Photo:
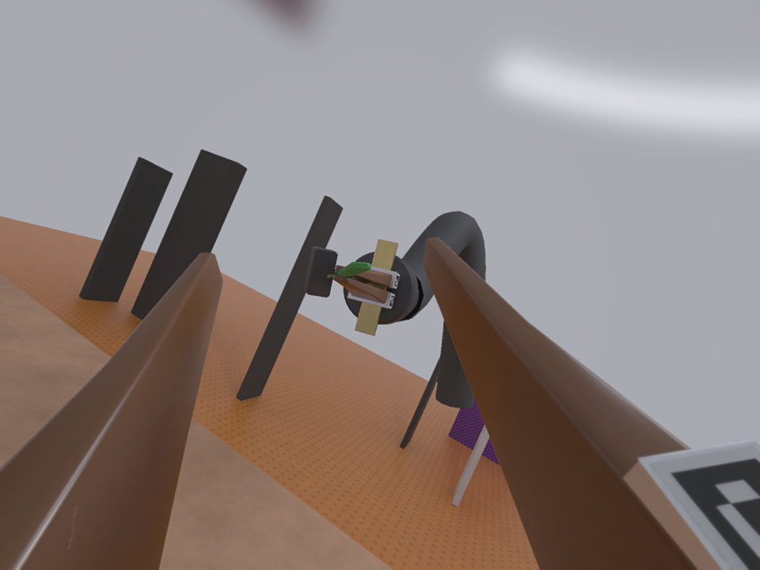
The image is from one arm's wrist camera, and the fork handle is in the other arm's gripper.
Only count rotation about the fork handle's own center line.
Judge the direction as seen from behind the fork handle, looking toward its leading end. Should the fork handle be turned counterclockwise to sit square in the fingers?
Yes

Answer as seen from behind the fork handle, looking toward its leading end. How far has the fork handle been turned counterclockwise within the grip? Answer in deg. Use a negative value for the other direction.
-10
